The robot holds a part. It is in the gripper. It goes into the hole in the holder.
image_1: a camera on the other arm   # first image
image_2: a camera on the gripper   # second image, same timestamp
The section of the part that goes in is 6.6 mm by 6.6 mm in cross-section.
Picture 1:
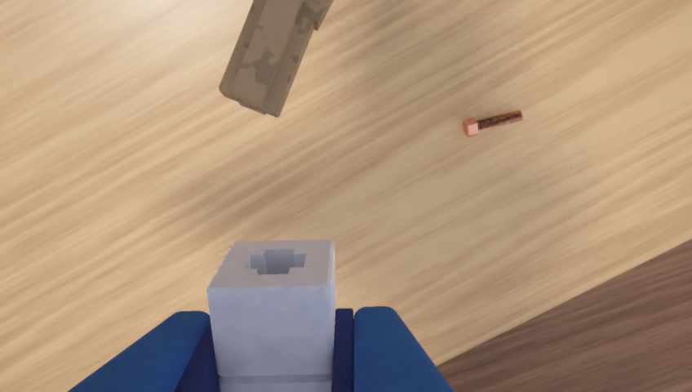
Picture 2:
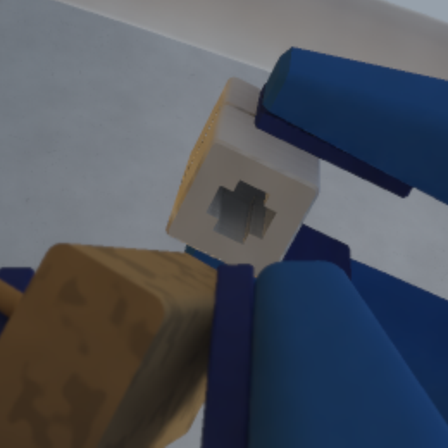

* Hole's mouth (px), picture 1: [276, 260]
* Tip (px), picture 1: [249, 104]
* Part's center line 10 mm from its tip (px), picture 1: [282, 20]
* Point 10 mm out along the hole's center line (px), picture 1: [269, 186]
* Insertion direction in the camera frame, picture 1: [0.03, 0.95, 0.30]
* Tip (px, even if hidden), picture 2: [251, 324]
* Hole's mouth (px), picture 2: [241, 212]
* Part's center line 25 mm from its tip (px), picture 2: [192, 339]
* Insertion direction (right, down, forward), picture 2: [0.08, -0.28, 0.96]
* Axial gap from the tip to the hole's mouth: 20 mm
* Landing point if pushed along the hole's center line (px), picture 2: [263, 230]
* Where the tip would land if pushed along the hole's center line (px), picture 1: [264, 273]

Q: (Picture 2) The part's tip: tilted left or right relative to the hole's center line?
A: Right

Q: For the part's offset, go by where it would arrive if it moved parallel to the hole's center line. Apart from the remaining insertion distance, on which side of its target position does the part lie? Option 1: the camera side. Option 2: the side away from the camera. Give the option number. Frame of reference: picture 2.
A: 2

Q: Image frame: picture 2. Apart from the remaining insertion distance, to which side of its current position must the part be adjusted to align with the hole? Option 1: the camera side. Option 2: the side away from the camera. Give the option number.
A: 1

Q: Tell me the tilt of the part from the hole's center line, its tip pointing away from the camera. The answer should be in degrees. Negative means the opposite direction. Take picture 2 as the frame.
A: 28

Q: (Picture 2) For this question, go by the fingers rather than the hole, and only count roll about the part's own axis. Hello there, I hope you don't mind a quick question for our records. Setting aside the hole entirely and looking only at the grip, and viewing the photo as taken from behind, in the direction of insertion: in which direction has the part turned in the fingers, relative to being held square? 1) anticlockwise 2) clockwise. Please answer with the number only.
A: 2

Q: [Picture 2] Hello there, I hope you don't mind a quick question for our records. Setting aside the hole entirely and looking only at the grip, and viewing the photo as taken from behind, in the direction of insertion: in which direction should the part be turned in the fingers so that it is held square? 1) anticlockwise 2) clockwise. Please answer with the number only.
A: 1

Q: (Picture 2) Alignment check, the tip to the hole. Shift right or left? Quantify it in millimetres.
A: 3 mm left

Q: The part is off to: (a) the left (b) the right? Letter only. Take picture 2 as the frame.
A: b
